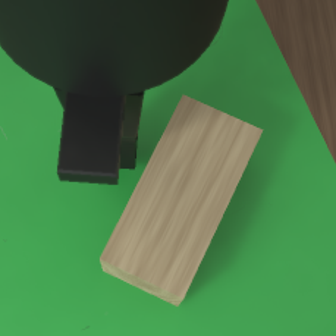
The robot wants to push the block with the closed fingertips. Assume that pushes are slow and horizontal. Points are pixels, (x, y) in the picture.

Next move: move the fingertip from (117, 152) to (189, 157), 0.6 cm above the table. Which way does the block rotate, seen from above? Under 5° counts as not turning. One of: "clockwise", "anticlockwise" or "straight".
clockwise
